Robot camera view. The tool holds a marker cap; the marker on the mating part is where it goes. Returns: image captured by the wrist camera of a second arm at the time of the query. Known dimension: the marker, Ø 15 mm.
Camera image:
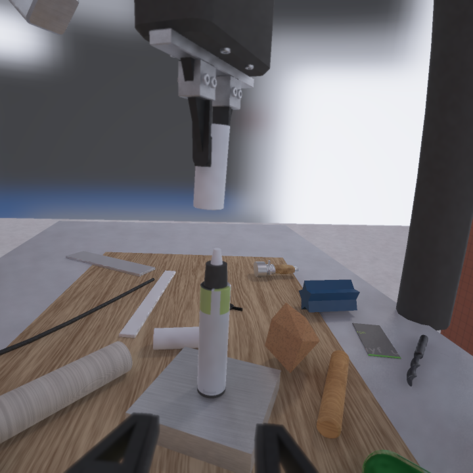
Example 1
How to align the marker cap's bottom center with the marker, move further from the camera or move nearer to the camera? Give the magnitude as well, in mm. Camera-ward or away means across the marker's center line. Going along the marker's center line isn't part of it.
Unclear from this view: probably between 13.0 mm nearer and 3.0 mm nearer. A closer look or another angle would help.

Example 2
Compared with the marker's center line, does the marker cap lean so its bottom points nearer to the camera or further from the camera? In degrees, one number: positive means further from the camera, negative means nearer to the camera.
1

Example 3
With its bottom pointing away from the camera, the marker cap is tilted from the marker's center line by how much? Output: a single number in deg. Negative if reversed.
1

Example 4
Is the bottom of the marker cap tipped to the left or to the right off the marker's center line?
left

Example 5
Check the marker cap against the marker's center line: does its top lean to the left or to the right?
right
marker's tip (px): [217, 249]
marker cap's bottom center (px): [208, 207]
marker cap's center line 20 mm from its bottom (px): [210, 174]
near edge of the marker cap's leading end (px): [208, 209]
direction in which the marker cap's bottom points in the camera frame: [-0.08, 0.96, 0.26]
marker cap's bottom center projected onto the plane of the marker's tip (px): [207, 246]
